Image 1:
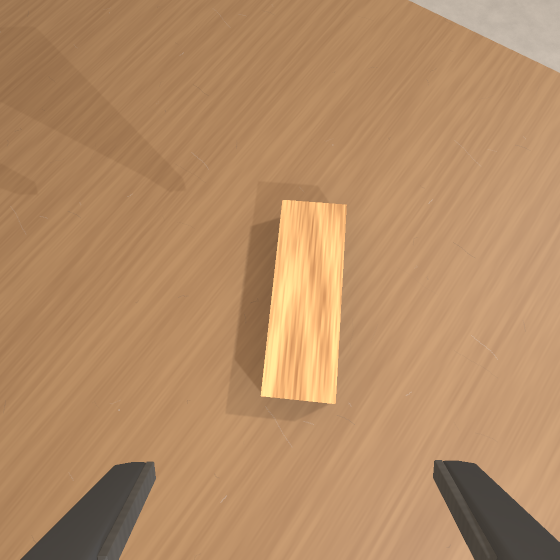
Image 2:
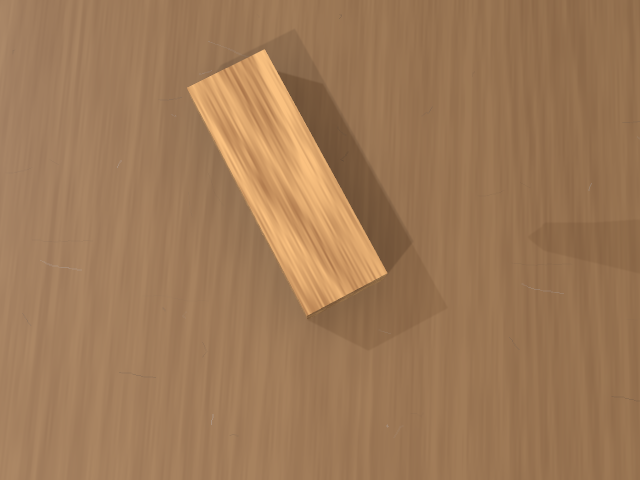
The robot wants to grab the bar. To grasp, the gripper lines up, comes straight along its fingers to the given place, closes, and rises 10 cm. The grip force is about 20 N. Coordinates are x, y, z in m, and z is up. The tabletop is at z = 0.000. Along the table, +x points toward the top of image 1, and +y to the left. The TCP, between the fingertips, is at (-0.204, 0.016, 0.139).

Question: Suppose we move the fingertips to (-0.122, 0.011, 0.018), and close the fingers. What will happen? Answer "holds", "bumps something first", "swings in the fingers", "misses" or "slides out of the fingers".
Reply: holds

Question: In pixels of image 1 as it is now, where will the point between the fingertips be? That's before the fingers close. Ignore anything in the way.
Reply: (299, 287)
